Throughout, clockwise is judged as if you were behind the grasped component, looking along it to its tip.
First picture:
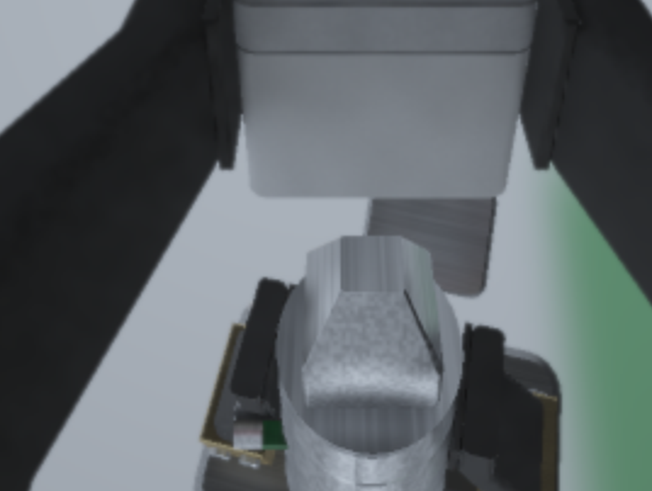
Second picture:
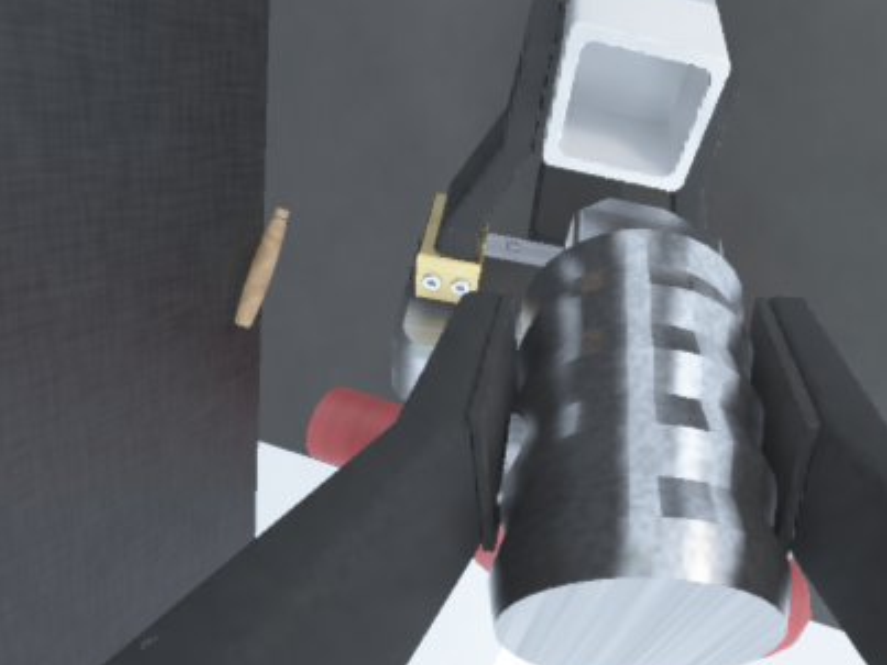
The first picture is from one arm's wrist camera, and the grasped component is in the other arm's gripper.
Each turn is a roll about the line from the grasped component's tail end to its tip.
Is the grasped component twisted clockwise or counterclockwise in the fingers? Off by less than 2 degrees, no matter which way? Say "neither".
Clockwise

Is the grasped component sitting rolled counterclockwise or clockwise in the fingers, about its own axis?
Clockwise
